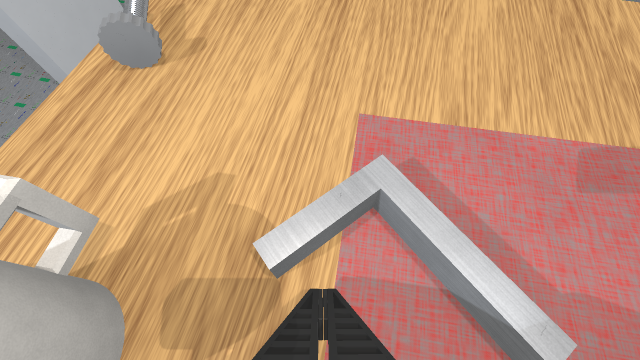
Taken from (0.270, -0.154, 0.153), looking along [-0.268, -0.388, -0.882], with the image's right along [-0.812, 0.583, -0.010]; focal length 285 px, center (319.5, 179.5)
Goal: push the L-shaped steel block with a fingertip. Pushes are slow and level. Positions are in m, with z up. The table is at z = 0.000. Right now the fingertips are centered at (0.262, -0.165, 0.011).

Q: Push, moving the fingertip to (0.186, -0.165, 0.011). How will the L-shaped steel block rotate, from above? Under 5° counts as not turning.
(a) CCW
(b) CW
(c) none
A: c

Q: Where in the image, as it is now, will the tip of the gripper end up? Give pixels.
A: (438, 209)
